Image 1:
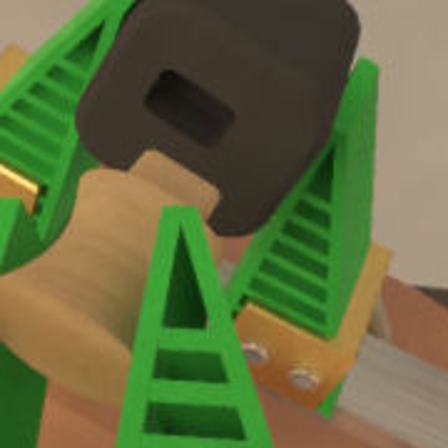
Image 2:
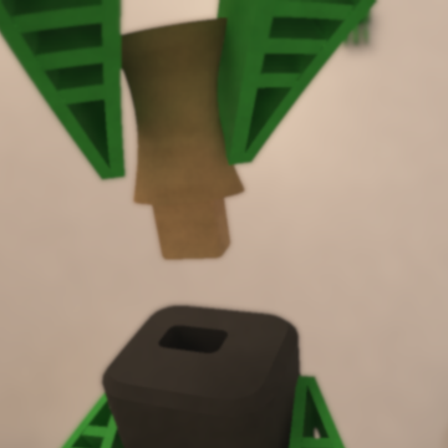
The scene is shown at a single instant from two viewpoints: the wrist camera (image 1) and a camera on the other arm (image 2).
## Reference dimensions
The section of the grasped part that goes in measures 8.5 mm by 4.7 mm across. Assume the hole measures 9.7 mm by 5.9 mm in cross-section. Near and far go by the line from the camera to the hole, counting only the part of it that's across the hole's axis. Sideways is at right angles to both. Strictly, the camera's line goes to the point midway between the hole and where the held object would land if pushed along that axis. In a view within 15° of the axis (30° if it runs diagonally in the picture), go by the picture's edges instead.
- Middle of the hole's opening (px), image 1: (189, 109)
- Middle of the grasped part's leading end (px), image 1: (176, 186)
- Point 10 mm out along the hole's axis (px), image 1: (164, 149)
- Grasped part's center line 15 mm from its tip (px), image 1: (122, 260)
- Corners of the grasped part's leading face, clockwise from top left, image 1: (150, 146), (221, 191), (201, 225), (131, 182)
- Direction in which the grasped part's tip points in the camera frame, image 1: [0.11, -0.33, 0.94]
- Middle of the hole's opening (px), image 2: (192, 338)
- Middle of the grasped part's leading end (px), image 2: (196, 252)
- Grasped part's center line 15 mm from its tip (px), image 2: (178, 136)
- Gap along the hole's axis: 14.0 mm
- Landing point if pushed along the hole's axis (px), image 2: (209, 342)
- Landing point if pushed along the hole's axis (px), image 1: (209, 127)
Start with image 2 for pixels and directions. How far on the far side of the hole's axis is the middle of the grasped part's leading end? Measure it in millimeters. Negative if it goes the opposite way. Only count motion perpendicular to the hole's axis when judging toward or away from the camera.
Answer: -1.7
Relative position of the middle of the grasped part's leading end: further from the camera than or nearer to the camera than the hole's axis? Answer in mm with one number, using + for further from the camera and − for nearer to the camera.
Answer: -1.7
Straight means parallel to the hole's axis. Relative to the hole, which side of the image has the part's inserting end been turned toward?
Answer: Right
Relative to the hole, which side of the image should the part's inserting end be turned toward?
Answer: Left
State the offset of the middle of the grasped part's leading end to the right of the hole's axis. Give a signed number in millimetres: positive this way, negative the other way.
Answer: 2.3
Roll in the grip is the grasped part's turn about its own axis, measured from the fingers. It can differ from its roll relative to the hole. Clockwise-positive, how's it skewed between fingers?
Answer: +31°
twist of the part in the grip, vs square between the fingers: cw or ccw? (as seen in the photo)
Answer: cw
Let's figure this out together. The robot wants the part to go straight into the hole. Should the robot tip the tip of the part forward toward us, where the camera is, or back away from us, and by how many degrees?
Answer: Back away from us, 3 degrees.
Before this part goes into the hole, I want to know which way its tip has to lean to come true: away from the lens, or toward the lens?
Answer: Away from the lens
